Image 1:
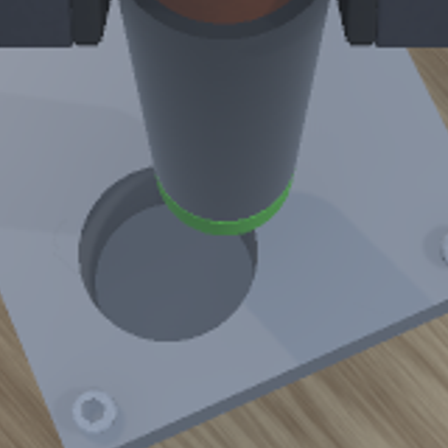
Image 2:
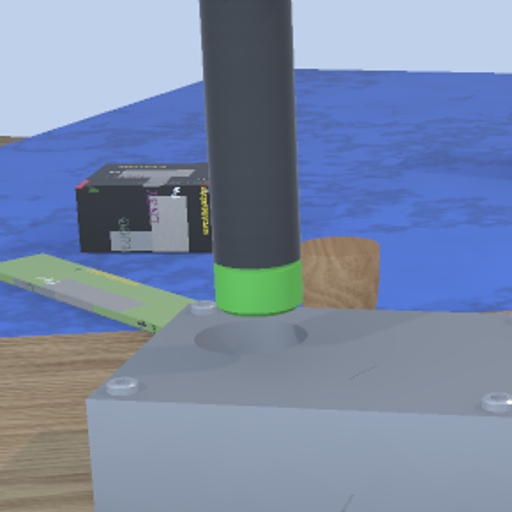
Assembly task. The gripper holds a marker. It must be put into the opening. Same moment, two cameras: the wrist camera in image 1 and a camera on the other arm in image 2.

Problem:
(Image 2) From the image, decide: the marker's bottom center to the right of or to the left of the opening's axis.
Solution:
Right
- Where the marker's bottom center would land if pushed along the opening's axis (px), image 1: [224, 187]
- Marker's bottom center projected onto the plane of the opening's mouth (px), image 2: [261, 352]
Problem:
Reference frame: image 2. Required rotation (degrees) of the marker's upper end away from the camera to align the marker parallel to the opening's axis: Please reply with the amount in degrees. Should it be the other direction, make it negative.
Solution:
0
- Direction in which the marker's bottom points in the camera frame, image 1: [0.00, 0.21, 0.98]
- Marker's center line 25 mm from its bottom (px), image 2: [254, 186]
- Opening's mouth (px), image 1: [168, 252]
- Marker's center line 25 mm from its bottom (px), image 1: [224, 118]
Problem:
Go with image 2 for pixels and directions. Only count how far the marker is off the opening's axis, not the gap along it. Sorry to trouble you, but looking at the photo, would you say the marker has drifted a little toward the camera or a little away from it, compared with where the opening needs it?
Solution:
toward
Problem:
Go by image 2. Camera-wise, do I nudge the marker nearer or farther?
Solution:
farther
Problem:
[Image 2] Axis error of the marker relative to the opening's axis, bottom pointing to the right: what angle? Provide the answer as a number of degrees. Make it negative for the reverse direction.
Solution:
0
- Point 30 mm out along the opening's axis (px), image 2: [244, 199]
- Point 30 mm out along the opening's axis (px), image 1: [157, 207]
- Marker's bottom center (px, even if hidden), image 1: [224, 169]
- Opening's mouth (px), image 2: [251, 336]
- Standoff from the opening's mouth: 10 mm
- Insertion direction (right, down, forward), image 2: [0.02, 0.96, 0.29]
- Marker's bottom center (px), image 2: [259, 305]
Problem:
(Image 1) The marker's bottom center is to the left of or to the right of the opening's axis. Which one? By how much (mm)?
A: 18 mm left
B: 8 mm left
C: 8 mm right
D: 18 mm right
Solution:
C
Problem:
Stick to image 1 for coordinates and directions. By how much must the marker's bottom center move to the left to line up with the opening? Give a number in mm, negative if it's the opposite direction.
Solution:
8
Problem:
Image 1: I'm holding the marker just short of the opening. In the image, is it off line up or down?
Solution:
up
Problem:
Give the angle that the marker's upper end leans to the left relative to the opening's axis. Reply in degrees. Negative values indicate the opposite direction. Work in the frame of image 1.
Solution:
0
